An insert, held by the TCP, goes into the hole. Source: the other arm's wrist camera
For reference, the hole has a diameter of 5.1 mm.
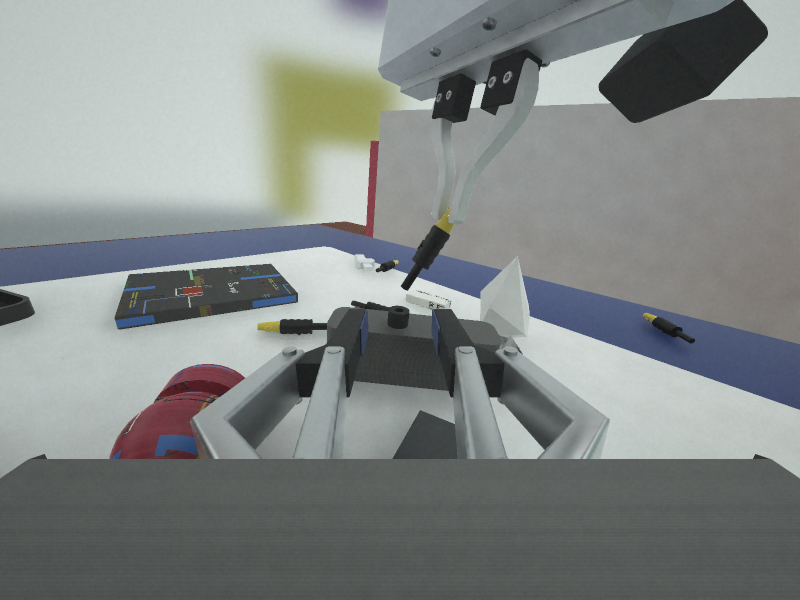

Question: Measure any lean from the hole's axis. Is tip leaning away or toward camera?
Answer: toward
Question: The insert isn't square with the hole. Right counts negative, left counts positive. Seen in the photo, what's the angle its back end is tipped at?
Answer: -26°
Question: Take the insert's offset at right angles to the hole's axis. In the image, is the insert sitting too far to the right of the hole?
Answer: Yes
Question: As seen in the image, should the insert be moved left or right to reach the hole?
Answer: Left
